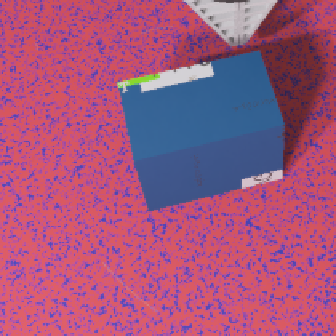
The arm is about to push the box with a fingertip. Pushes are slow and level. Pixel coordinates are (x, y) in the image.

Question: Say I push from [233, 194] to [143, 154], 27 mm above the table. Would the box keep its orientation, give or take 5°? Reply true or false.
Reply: false
